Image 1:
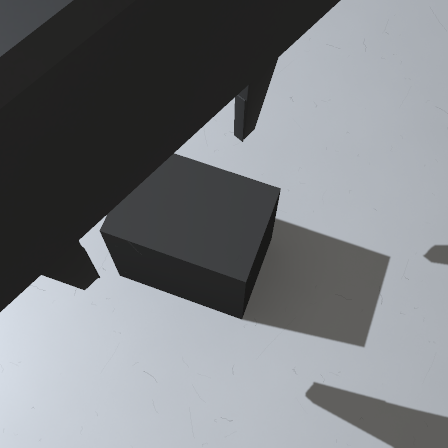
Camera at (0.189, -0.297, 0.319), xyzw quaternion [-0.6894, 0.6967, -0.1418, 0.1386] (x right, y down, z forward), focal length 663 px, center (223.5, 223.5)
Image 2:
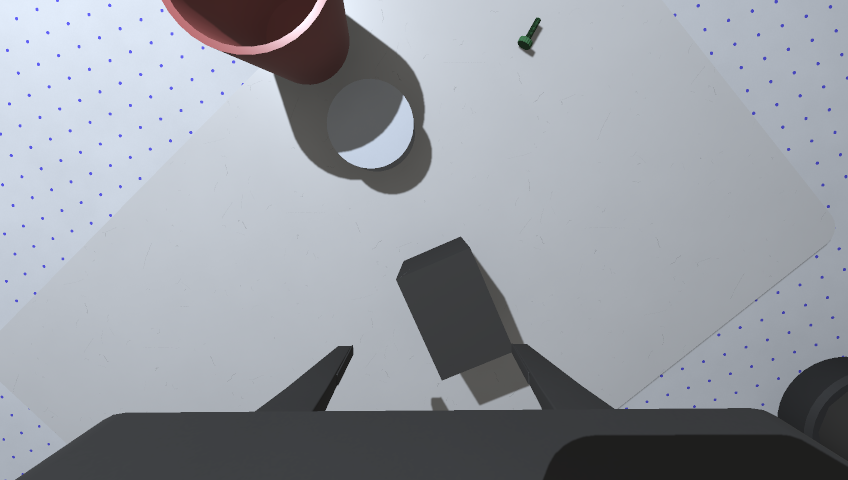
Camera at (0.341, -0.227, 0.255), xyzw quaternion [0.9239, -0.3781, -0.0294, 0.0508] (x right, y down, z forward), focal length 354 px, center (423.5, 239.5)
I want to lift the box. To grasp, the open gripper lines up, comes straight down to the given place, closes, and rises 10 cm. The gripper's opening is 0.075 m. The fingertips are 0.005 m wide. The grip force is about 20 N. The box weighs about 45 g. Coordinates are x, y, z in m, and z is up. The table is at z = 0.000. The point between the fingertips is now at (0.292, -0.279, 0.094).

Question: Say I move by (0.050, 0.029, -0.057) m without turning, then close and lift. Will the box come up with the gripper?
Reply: No
